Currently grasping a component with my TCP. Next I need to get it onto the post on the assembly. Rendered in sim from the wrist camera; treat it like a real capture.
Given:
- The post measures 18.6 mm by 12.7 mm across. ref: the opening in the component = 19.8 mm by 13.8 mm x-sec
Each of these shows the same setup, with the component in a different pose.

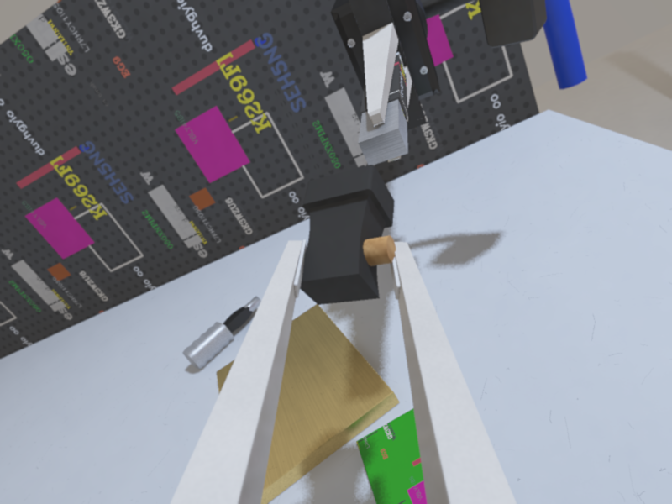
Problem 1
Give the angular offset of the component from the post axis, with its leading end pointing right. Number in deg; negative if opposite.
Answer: 2
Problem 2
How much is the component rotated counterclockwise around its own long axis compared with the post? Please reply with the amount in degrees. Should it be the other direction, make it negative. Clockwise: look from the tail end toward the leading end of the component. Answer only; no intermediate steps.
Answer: 1
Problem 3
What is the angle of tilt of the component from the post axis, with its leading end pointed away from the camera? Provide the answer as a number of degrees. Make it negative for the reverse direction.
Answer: -13
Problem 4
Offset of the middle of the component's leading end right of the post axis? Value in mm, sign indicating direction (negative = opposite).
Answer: -11.5
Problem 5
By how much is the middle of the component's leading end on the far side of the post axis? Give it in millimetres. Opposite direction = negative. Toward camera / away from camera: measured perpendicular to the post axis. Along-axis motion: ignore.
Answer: 4.7
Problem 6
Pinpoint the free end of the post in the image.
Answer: (383,148)
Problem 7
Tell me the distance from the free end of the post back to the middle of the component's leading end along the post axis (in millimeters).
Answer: 28.2 mm

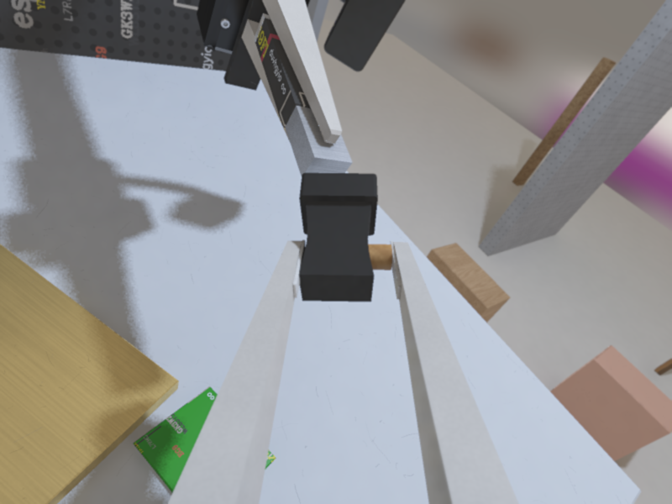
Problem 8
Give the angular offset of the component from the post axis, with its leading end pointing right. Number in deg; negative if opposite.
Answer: 16
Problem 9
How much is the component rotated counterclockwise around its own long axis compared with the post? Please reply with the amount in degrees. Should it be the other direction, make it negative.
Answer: 29
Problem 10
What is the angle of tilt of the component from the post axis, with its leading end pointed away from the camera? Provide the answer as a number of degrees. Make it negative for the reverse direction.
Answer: 14
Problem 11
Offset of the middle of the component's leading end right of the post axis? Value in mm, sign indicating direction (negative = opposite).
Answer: 1.4
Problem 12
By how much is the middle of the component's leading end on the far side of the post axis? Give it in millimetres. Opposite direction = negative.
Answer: -1.6
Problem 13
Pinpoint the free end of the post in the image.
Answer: (327,170)
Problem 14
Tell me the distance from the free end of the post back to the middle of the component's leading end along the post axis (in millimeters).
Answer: 14.2 mm

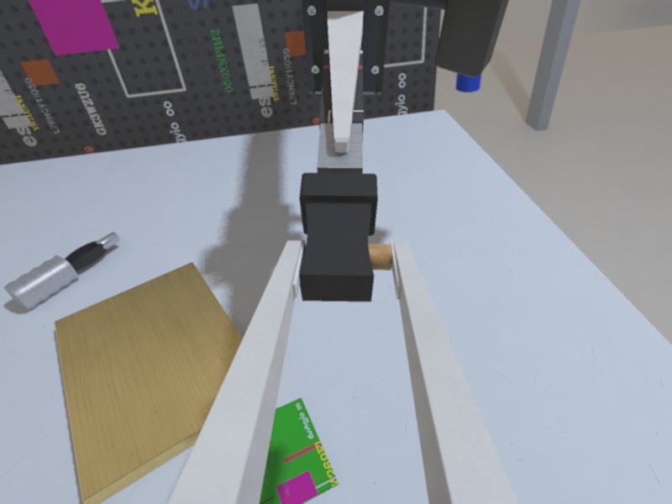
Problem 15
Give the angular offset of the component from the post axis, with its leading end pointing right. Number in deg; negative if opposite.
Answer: 0
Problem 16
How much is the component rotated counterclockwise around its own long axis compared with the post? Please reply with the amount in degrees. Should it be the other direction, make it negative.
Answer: 0
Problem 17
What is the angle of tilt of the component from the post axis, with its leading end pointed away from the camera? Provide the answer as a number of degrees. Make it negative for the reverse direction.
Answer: 0
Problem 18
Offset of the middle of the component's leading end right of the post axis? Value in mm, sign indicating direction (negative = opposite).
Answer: 0.0
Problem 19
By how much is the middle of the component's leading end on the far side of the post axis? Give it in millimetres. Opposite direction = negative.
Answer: 0.0
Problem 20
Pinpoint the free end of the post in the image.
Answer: (339,179)
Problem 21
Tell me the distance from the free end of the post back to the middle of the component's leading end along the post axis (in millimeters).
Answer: 8.4 mm

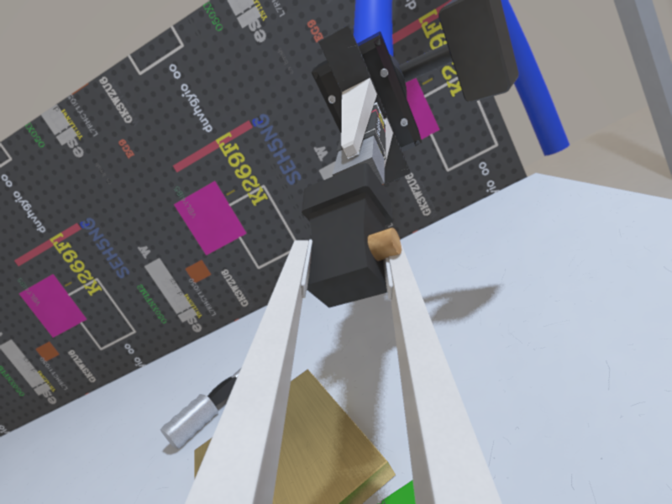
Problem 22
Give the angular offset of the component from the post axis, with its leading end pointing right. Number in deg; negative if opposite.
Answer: -6
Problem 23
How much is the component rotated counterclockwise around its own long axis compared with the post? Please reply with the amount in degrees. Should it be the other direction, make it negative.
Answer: 3
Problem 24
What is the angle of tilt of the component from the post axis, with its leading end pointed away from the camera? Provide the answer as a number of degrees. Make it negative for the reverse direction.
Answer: -20
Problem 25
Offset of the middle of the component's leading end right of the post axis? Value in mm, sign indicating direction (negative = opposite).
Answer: -3.2
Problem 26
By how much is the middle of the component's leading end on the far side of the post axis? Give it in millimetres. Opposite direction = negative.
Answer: 2.3
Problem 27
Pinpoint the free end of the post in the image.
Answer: (358,178)
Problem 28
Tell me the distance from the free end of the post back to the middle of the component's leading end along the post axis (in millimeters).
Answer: 11.4 mm

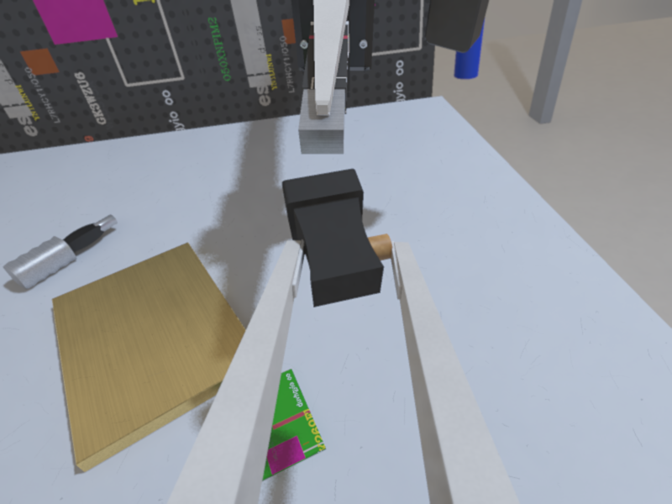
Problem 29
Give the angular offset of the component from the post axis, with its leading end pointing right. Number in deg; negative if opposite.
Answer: -15
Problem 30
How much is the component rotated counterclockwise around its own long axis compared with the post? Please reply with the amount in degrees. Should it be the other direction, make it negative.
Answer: -1
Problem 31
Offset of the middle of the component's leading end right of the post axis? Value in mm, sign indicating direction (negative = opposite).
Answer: 1.1
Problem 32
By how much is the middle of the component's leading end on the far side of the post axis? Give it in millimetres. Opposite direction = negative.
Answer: 6.9
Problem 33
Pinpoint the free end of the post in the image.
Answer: (321,142)
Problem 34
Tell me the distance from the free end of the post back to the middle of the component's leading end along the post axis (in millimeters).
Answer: 23.9 mm

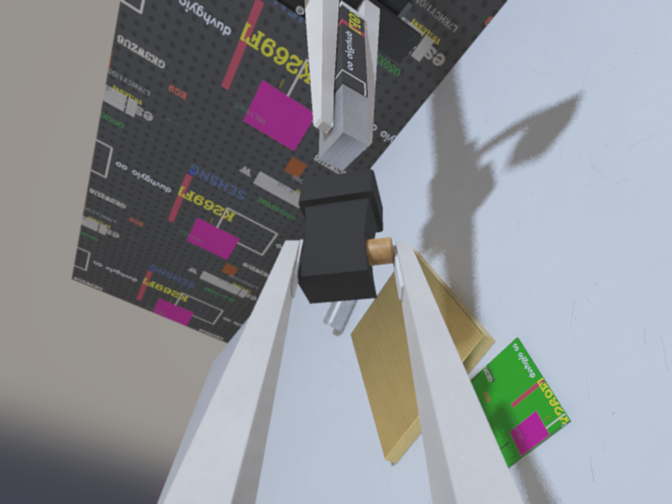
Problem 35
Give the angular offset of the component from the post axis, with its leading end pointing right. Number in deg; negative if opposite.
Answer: 3
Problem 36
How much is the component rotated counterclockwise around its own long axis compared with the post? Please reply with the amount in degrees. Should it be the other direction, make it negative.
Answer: -41
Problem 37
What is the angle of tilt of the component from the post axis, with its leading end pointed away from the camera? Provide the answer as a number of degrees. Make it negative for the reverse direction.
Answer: 8
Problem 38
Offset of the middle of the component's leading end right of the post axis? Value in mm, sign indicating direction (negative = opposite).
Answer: 0.1
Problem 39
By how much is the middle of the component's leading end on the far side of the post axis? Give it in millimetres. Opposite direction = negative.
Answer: 3.6
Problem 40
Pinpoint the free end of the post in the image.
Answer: (343,152)
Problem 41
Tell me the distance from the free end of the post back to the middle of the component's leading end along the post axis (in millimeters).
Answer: 19.9 mm

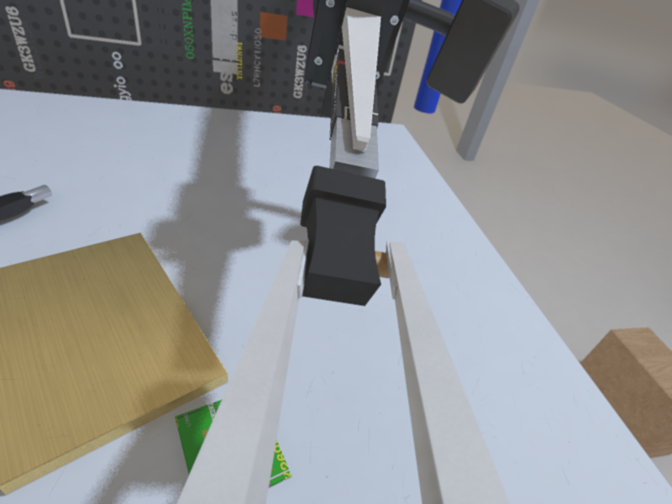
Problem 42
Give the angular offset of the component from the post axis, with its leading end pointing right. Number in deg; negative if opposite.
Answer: 1
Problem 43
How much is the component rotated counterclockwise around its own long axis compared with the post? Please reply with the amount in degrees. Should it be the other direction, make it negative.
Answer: -2
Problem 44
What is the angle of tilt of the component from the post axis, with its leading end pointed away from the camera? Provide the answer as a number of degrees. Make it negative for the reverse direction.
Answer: -3
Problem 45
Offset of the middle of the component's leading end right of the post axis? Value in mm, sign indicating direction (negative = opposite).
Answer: -4.3
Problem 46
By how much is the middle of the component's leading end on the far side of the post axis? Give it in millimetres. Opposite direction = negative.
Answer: -2.0
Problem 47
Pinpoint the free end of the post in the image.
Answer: (353,176)
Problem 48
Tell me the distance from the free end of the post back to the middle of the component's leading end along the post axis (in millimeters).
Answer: 11.0 mm

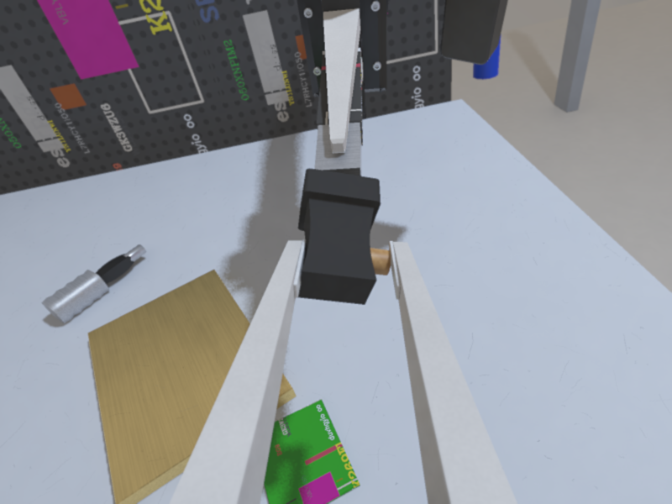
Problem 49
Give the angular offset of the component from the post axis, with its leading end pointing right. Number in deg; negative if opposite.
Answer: 0
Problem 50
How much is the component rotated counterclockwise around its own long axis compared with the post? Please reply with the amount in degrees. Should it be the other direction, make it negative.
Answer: -16
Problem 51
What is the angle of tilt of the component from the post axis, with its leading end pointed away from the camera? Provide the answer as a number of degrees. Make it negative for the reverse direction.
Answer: 0
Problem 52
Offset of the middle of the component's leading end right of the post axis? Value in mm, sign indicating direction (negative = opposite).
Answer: 0.0
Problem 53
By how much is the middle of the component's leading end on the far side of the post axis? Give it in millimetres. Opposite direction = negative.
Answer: 0.2
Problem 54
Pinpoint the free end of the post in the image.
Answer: (338,180)
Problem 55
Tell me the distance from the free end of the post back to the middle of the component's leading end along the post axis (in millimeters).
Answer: 7.4 mm
